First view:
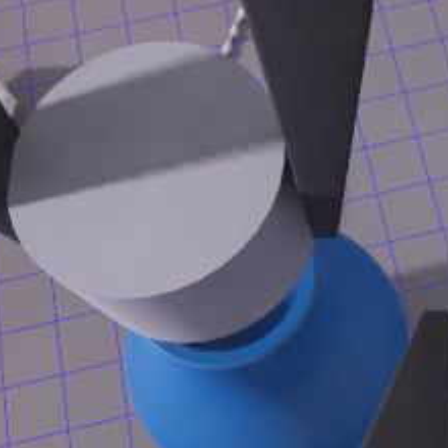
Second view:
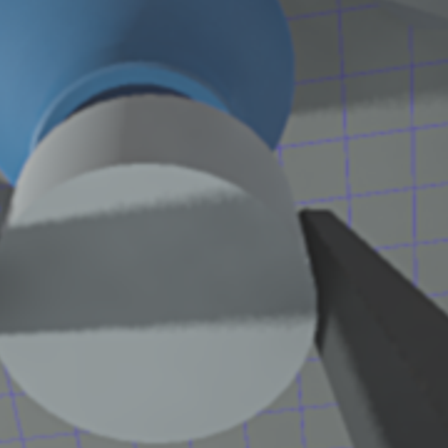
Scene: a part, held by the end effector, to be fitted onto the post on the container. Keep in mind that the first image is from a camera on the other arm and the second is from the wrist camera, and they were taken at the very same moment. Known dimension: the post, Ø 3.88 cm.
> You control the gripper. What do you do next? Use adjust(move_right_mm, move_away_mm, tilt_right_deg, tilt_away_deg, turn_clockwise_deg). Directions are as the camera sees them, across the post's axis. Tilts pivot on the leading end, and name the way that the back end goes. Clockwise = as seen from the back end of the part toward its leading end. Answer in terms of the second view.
adjust(-1.2, 0.2, 4, -1, 0)
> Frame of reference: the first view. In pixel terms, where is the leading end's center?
(198, 226)
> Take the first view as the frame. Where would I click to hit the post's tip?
(222, 276)
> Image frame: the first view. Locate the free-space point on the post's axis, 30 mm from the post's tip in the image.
(179, 210)
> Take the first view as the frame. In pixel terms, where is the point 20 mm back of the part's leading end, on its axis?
(154, 175)
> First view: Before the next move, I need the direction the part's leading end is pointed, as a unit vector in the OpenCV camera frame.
[0.09, 0.31, 0.95]
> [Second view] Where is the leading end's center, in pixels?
(151, 226)
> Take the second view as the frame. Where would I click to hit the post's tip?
(138, 169)
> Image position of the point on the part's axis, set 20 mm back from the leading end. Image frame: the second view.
(148, 297)
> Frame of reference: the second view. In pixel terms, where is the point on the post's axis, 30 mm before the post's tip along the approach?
(145, 250)
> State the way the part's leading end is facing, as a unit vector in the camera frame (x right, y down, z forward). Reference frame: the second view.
[0.11, -0.44, 0.89]
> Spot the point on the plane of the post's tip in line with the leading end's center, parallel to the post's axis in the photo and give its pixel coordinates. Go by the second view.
(145, 167)
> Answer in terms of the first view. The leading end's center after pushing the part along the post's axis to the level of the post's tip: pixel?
(228, 274)
